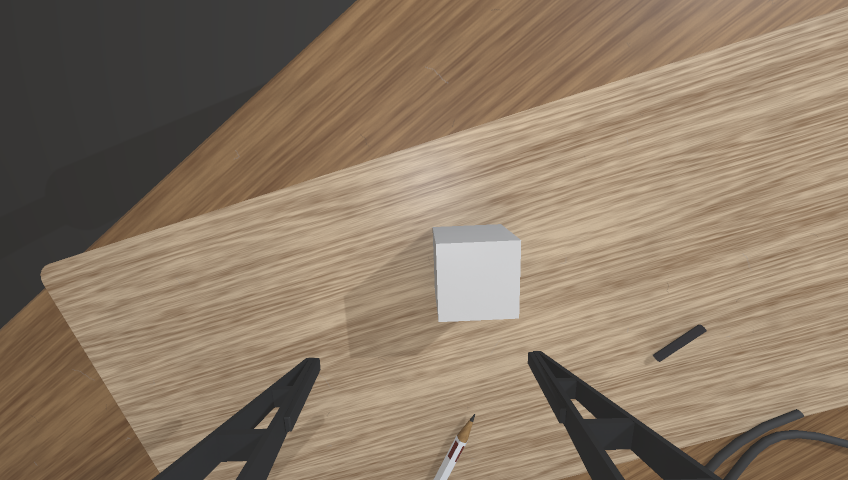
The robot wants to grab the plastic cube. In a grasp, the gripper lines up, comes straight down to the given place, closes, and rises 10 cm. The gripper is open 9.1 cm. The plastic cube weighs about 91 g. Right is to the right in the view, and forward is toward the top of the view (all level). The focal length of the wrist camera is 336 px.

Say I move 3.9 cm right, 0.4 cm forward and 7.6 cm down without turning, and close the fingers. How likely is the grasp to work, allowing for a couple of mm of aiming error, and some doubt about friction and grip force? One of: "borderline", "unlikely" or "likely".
likely

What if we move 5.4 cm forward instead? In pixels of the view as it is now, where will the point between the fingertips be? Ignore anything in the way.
(424, 241)

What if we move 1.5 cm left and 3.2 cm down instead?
(394, 325)

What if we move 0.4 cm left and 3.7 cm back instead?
(415, 431)

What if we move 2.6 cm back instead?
(424, 410)
